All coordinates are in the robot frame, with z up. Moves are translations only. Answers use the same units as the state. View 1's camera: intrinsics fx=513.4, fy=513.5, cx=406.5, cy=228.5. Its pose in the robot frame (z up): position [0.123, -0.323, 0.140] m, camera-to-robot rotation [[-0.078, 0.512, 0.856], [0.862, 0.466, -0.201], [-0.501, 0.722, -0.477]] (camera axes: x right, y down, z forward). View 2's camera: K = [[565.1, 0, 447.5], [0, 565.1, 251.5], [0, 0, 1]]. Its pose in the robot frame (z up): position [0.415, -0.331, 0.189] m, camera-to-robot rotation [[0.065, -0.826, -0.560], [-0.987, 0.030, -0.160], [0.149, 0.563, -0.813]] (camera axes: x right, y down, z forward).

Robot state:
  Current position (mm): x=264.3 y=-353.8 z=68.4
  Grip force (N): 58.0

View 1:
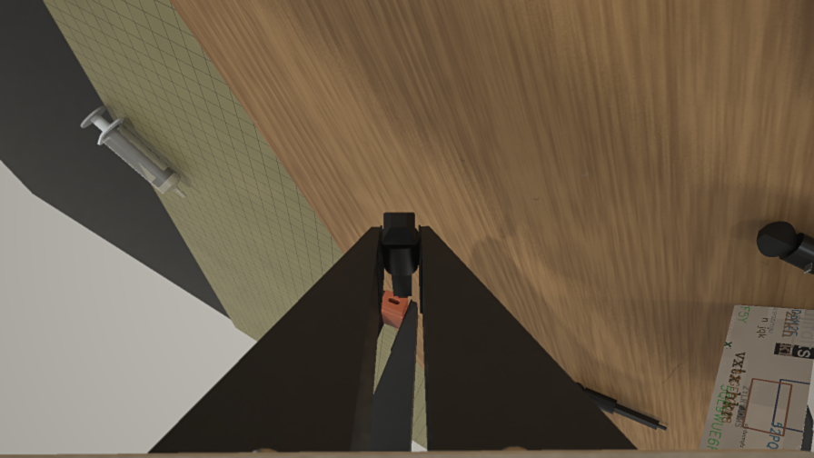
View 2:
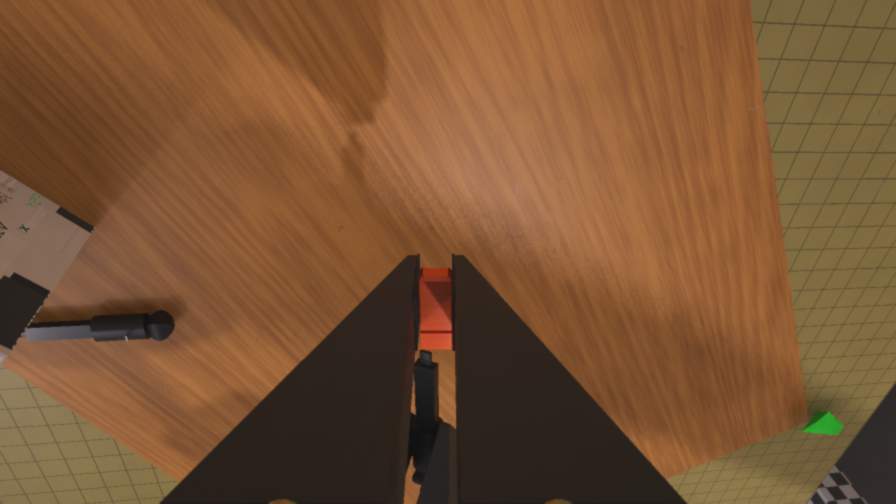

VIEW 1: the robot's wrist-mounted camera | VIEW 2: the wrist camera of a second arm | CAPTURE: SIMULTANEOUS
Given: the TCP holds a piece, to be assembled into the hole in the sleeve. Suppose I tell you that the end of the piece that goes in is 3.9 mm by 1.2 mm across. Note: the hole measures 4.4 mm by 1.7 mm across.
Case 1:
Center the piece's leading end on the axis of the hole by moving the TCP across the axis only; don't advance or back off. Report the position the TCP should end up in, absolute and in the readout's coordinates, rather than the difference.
x=264.6 y=-356.8 z=70.2

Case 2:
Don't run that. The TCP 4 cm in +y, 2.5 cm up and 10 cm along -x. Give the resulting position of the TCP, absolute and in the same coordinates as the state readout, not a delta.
x=164.3 y=-313.8 z=93.4
